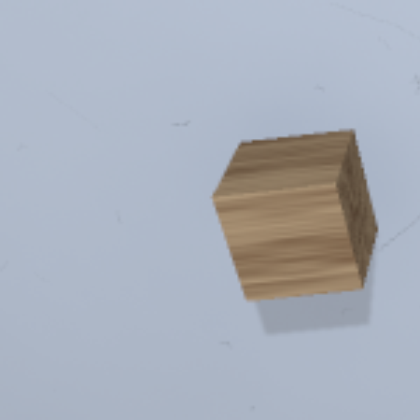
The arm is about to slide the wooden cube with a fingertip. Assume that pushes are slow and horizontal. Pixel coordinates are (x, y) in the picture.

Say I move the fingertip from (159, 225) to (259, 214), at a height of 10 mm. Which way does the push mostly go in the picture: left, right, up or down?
right

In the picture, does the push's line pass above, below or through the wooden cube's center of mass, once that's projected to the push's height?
Through it

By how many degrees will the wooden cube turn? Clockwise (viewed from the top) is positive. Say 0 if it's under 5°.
0
